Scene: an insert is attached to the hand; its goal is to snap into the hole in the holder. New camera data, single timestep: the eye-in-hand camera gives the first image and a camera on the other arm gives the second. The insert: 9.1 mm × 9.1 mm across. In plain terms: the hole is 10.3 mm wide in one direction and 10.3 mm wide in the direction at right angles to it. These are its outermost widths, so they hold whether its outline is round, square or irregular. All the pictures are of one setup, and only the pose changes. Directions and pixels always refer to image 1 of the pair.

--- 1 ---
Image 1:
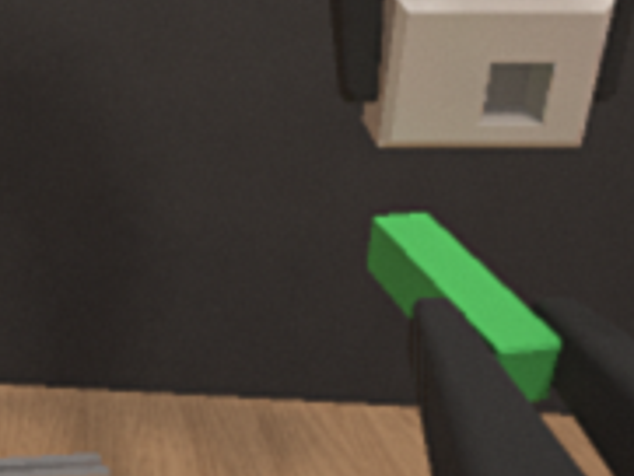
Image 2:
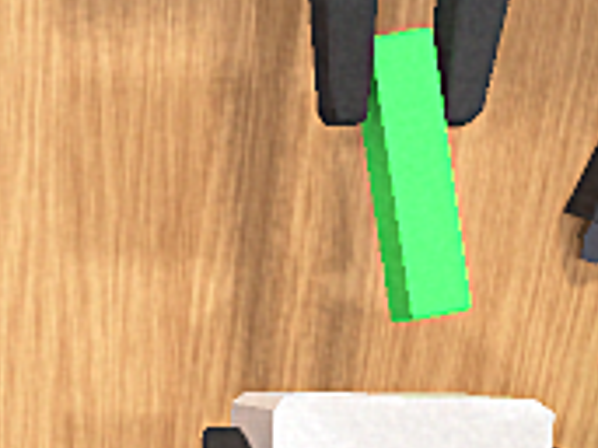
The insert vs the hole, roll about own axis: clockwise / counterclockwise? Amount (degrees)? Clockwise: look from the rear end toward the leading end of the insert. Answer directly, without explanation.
0 deg
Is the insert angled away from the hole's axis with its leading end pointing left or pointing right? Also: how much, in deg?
left, 11 deg
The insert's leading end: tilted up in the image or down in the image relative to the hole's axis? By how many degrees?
0 deg

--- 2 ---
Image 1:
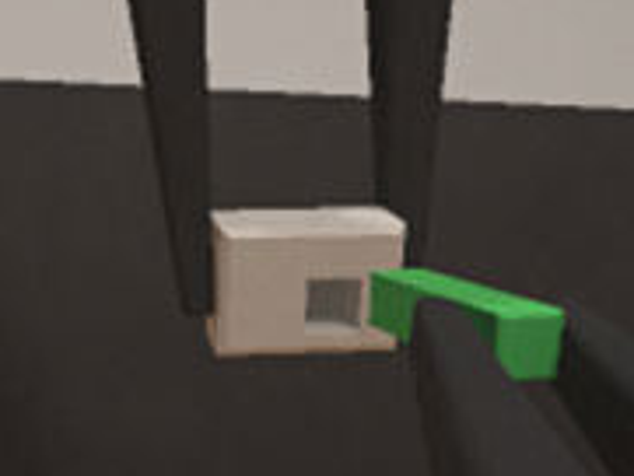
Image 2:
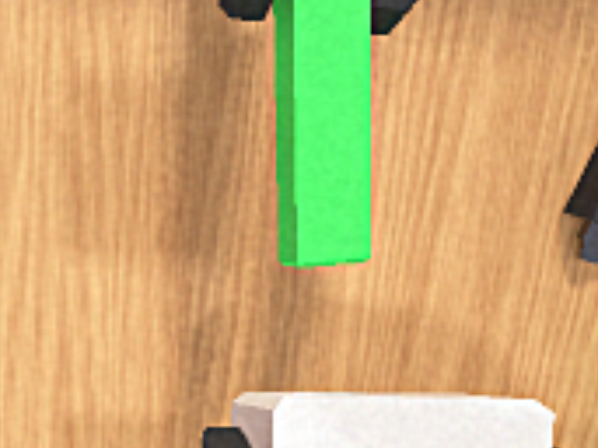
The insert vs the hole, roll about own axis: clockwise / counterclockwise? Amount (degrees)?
0 deg
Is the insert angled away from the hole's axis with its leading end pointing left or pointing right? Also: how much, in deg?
left, 5 deg
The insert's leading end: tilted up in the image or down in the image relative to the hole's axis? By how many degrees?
down, 7 deg

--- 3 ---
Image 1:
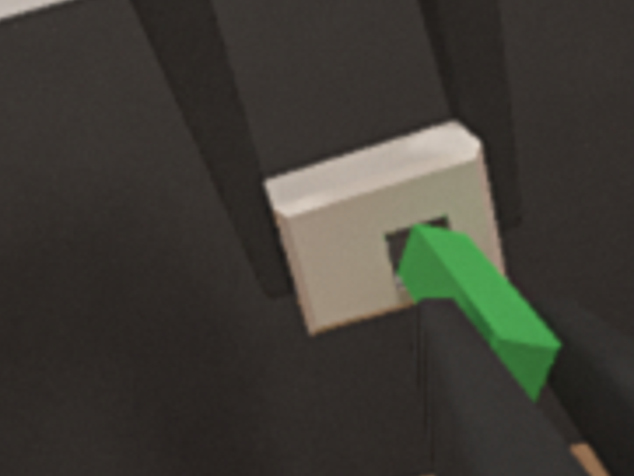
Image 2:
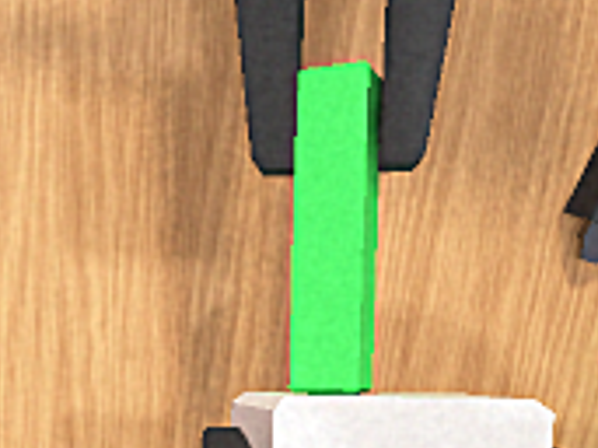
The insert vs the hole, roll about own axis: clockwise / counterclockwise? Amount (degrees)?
clockwise, 30 deg
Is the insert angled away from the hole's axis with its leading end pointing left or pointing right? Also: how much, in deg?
left, 1 deg
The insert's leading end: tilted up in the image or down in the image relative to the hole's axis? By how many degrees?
0 deg

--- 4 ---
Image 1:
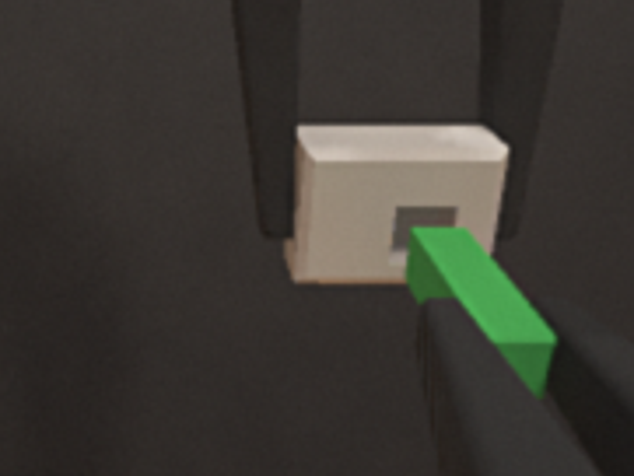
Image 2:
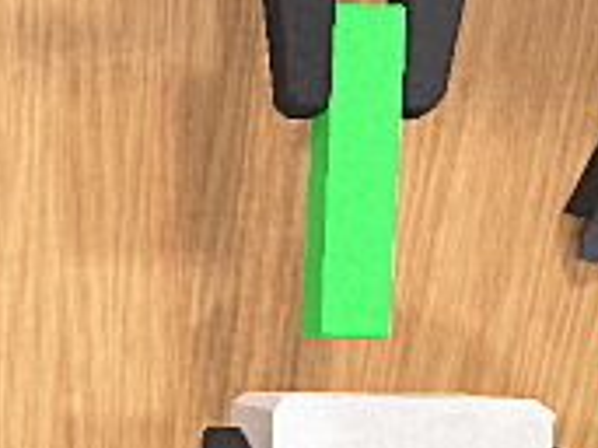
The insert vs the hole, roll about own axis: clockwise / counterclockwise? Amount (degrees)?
0 deg
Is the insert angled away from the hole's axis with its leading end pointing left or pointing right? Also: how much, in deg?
0 deg
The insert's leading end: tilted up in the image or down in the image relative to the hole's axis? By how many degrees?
0 deg

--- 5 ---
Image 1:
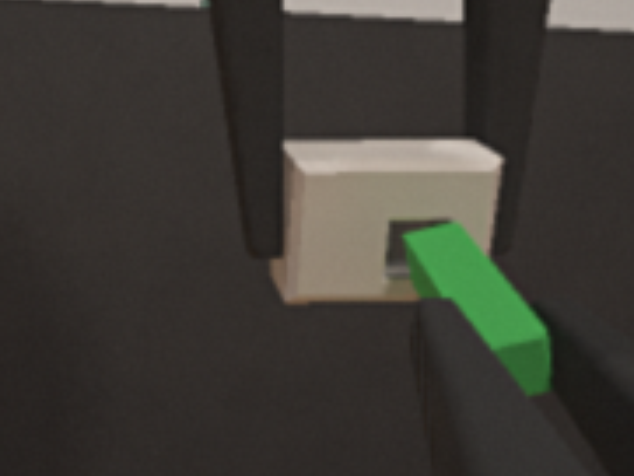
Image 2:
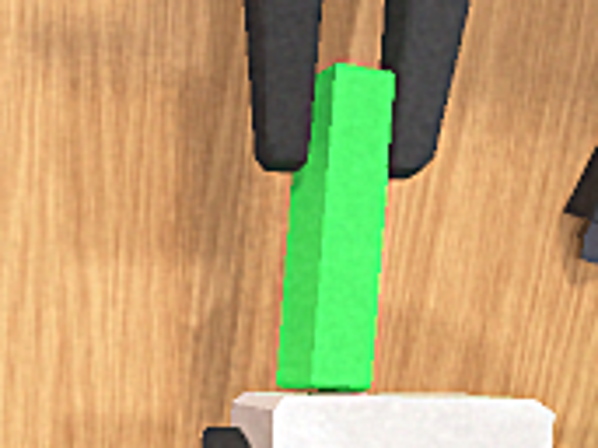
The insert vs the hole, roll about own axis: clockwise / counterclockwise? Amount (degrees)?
counterclockwise, 15 deg
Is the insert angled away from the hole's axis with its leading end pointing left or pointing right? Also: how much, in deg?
right, 3 deg
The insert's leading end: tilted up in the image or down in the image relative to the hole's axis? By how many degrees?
up, 3 deg

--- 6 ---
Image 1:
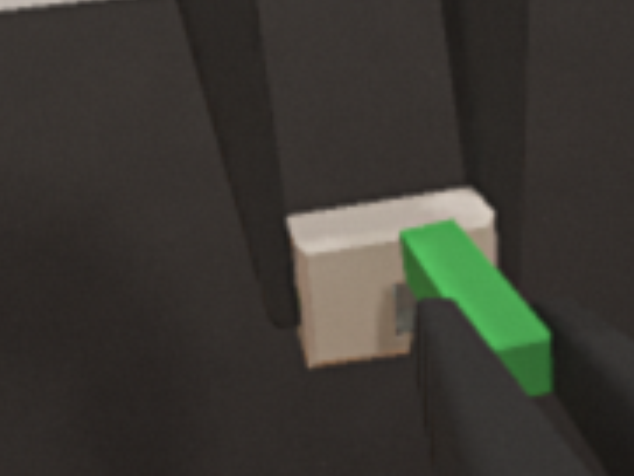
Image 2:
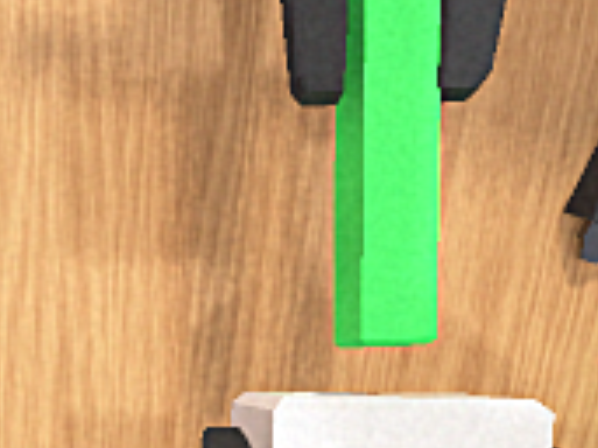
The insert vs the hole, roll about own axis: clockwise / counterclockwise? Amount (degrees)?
counterclockwise, 4 deg
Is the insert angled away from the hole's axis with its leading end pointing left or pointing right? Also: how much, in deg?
left, 2 deg
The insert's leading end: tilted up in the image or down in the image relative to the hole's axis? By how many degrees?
up, 2 deg
